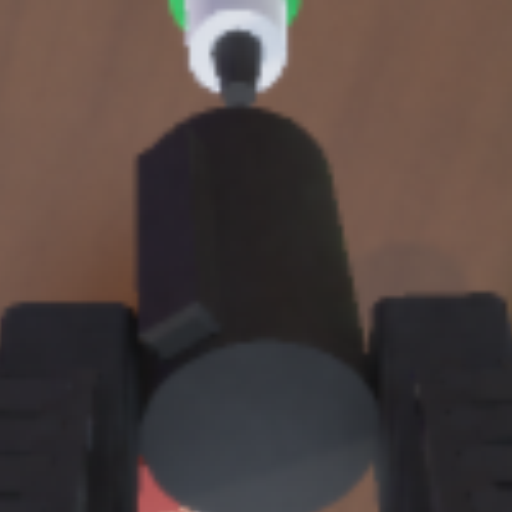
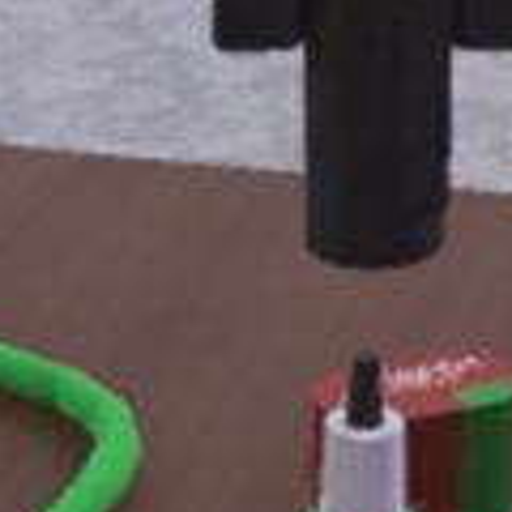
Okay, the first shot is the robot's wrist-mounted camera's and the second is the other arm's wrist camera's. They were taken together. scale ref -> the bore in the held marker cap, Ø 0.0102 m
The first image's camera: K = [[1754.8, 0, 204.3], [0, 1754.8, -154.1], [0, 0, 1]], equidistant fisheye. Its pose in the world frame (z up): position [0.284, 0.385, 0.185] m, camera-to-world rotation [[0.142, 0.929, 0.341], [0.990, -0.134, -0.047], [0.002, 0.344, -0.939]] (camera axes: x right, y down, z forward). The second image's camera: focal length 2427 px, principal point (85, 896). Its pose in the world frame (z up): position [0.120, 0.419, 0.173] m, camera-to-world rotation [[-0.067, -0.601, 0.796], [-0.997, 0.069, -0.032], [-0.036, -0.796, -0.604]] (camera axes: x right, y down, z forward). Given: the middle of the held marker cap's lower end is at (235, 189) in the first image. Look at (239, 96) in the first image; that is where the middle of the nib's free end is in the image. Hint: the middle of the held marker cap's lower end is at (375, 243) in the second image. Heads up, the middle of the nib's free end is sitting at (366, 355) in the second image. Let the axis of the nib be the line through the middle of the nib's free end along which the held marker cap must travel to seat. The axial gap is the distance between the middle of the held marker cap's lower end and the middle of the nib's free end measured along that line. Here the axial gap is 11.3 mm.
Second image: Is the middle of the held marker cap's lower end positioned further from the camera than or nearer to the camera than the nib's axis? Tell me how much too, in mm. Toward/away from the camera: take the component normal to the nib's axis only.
1 mm further

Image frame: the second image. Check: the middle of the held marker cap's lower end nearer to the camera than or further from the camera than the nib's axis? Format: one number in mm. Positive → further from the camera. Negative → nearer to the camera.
1
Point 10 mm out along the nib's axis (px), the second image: (370, 261)
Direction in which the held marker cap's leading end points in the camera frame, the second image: [0.07, 0.79, 0.61]
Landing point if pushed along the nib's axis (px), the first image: (232, 113)
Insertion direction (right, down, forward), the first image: [0.00, -0.34, 0.94]
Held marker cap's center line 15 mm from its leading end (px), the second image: (375, 93)
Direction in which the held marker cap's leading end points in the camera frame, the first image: [-0.04, -0.33, 0.94]
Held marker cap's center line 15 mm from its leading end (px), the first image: (247, 308)

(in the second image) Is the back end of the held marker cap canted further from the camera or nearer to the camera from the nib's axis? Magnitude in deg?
1 deg nearer
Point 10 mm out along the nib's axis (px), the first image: (241, 162)
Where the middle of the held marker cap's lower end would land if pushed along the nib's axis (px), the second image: (371, 349)

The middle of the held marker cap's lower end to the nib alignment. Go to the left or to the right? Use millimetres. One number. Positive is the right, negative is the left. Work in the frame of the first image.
1
